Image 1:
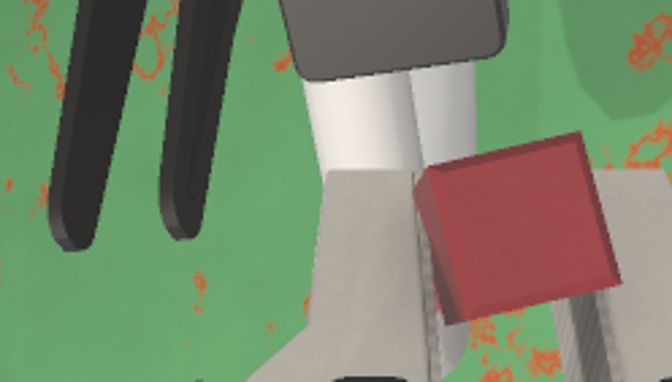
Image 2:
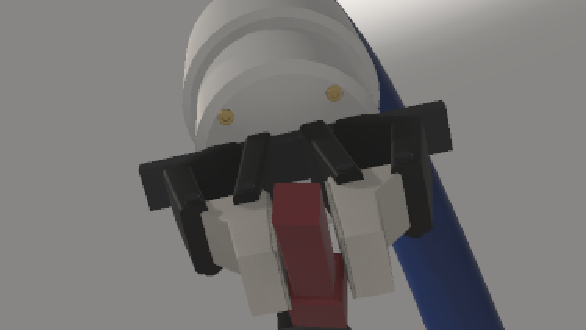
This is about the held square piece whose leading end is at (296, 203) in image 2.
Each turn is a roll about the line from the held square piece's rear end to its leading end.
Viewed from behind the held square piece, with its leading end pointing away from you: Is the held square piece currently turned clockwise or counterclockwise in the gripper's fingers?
counterclockwise

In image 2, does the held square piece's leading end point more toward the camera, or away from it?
toward

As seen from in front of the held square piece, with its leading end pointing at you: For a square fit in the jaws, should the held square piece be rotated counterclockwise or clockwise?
counterclockwise

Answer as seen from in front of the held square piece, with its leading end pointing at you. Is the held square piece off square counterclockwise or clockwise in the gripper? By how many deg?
clockwise, 13 degrees
